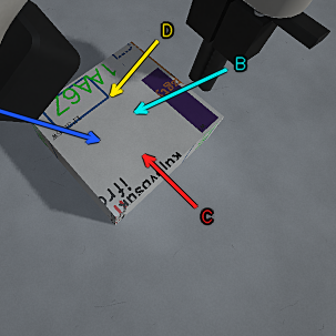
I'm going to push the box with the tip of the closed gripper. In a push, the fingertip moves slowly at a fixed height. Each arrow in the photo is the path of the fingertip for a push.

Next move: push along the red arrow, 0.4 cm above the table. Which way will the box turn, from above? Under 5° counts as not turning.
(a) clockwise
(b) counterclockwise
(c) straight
c
